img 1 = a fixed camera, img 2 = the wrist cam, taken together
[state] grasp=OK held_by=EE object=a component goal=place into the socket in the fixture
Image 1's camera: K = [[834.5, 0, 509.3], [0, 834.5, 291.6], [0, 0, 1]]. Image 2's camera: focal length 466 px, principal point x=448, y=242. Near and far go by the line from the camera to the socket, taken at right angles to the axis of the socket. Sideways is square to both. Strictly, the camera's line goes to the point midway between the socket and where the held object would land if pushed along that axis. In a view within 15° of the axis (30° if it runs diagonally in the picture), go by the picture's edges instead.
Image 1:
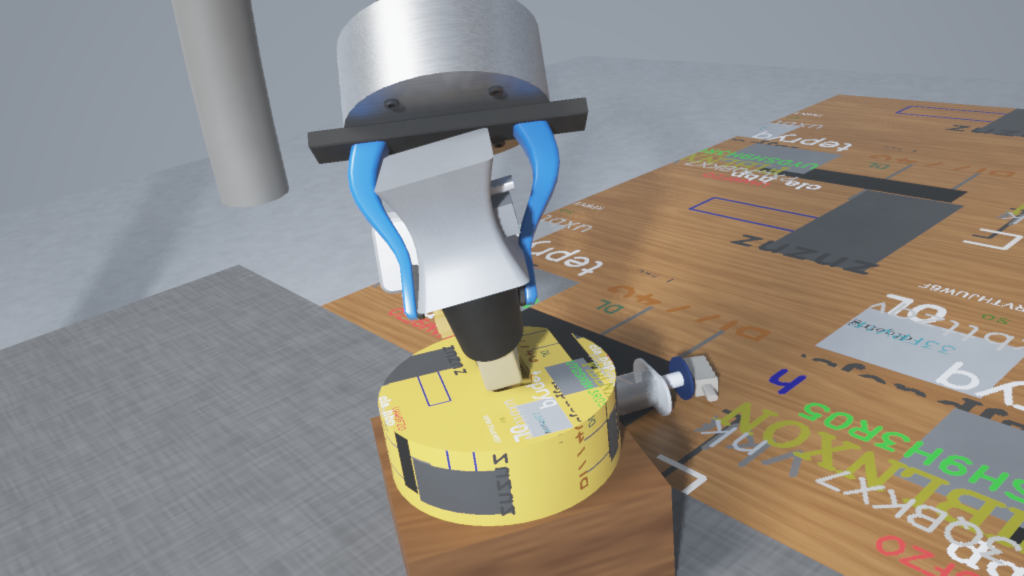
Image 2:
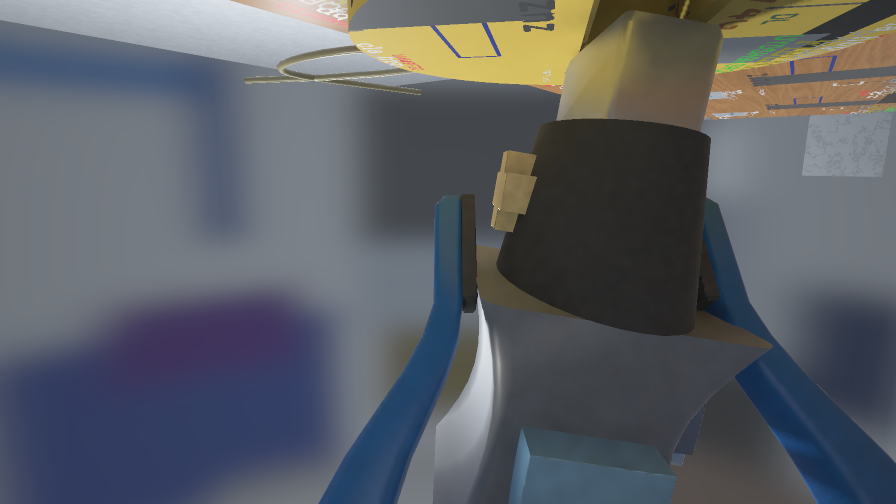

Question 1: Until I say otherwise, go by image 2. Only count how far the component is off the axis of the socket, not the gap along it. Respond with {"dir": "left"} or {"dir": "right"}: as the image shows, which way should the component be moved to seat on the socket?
{"dir": "right"}

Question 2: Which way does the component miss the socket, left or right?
left

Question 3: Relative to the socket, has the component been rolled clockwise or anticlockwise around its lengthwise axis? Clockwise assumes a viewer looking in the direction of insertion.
clockwise

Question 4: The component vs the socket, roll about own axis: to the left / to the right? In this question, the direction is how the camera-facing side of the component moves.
right

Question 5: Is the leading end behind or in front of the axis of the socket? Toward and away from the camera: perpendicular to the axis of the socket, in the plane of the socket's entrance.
behind

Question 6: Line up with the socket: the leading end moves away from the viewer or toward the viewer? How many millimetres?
3.4 mm toward

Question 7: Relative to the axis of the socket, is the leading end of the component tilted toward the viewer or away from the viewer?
away

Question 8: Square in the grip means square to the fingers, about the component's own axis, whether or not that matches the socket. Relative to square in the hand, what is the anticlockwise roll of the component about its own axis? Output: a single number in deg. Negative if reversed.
0

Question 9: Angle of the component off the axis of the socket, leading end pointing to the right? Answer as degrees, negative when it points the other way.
8

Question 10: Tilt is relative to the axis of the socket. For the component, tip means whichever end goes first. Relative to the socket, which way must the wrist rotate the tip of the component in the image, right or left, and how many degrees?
Left, 8 degrees
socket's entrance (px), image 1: x=502, y=366
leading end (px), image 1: x=502, y=367
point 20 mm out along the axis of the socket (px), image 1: x=495, y=314
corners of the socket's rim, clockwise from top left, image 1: x=472, y=352, x=509, y=343, x=534, y=381, x=494, y=391
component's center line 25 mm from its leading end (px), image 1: x=481, y=303
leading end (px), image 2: x=631, y=47
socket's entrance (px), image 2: x=642, y=28
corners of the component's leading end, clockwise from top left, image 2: x=569, y=61, x=628, y=9, x=724, y=26, x=634, y=72
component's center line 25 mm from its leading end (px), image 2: x=596, y=212
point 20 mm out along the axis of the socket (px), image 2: x=632, y=172
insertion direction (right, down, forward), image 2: [0.01, -0.98, -0.17]
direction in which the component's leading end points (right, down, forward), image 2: [0.16, -0.97, -0.15]
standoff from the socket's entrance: 1.7 mm
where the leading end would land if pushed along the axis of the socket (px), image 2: x=632, y=35
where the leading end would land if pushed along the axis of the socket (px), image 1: x=502, y=371

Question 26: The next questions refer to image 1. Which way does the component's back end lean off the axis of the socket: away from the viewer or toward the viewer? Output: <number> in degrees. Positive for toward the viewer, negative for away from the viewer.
-1
